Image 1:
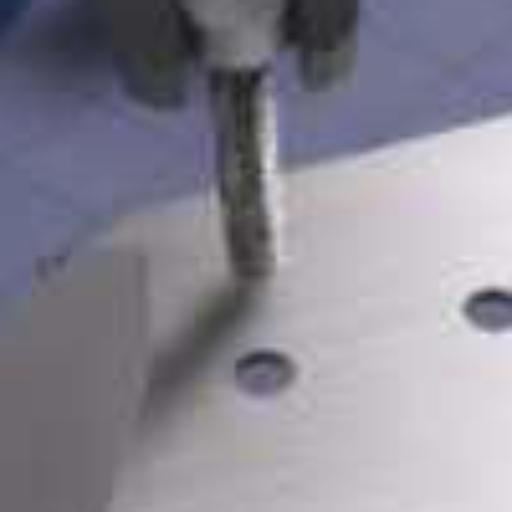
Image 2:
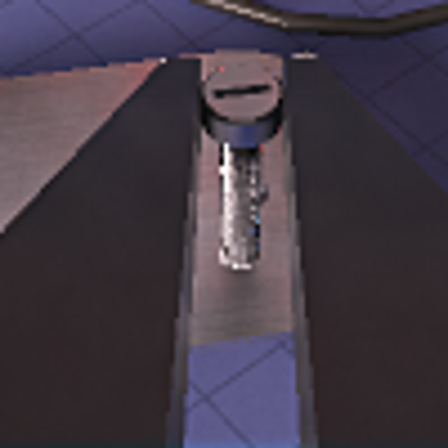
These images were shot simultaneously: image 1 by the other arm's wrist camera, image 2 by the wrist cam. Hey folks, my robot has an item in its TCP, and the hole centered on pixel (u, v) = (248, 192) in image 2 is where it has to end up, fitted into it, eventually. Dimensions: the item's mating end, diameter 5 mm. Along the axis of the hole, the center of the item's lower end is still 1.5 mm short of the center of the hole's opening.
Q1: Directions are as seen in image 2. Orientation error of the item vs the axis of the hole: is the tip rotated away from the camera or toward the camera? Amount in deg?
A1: 0 deg

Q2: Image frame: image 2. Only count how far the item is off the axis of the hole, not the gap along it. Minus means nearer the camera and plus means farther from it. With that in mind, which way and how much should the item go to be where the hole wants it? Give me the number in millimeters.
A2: +11.4 mm

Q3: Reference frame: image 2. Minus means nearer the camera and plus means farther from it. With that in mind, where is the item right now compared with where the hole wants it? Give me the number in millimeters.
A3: -11.4 mm

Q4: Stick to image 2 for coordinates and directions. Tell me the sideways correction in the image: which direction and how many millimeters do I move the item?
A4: Right, 1.0 mm

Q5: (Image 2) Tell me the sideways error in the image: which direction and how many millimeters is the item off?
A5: Left, 1.0 mm
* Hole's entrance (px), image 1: [263, 373]
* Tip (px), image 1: [255, 263]
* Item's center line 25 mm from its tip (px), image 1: [237, 35]
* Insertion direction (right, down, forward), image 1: [-0.02, 0.71, 0.71]
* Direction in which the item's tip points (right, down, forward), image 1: [-0.01, 0.71, 0.71]
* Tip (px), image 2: [240, 255]
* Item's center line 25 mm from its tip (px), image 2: [241, 120]
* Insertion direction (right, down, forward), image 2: [0.00, 0.69, 0.73]
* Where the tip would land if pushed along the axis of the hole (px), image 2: [240, 262]
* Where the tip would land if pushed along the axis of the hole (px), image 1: [256, 276]
